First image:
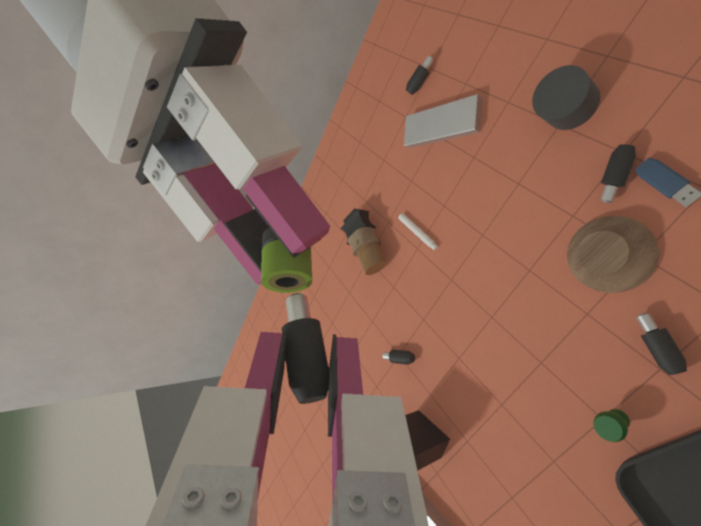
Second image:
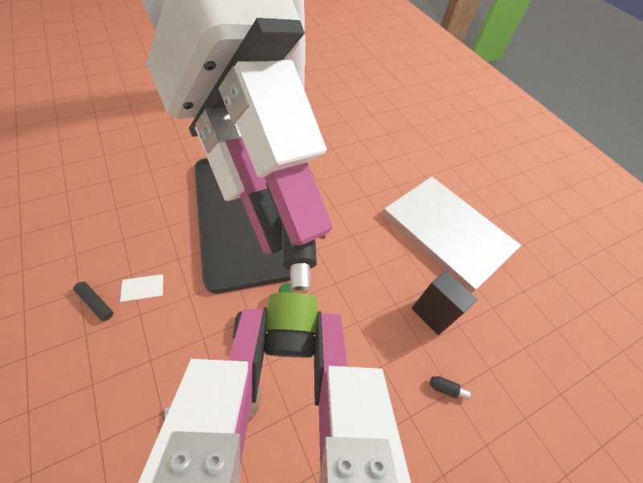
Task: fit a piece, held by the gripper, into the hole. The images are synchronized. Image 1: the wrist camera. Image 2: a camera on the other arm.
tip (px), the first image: (296, 296)
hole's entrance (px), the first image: (287, 282)
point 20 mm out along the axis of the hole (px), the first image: (287, 326)
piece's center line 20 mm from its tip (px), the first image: (303, 339)
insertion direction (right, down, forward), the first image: [-0.08, -0.87, 0.48]
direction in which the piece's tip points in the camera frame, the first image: [-0.21, -0.85, 0.49]
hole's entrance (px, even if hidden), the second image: (293, 297)
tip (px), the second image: (300, 292)
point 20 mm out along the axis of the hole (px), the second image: (296, 255)
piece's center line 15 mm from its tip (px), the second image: (299, 262)
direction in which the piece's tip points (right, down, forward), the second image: [0.06, 0.90, -0.44]
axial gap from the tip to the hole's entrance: 4 mm
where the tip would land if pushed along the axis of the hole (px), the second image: (300, 301)
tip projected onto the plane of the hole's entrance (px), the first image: (296, 287)
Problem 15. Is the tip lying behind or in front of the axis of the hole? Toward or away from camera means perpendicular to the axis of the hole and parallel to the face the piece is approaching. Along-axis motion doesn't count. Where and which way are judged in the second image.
behind
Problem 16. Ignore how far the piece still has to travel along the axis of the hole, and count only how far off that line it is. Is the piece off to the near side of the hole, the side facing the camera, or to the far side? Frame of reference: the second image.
far
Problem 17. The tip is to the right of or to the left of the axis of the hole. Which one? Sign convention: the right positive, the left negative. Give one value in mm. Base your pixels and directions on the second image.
3
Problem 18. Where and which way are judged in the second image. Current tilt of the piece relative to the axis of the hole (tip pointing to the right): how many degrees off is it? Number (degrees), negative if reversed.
6
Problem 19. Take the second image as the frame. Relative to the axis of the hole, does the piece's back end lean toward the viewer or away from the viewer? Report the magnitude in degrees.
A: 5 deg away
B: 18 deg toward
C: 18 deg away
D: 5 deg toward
A
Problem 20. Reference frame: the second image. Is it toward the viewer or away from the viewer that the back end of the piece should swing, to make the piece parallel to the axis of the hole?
toward
